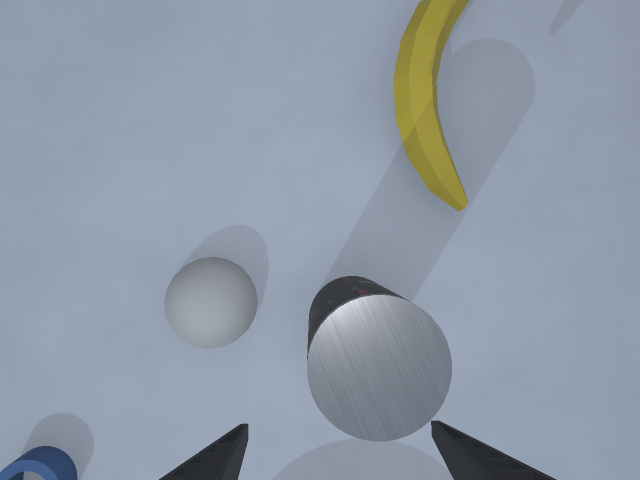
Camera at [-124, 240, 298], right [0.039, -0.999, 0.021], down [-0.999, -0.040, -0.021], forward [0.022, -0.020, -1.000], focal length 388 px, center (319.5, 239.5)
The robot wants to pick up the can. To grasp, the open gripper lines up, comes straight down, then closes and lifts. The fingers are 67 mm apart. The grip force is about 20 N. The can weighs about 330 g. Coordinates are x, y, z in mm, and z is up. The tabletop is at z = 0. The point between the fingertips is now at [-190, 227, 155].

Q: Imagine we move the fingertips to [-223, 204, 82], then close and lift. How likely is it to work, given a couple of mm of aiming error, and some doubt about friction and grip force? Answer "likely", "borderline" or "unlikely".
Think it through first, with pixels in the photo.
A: Open fingertips: [308, 430] and [429, 428]
Their height above the table: 82 mm
Way in: clear.
Between the pads: nothing. They close 10 mm to the side of it.
Answer: unlikely

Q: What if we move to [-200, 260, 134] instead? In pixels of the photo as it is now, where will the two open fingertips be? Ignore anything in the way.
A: [177, 431] and [338, 428]

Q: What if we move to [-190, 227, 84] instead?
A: [269, 370] and [391, 368]
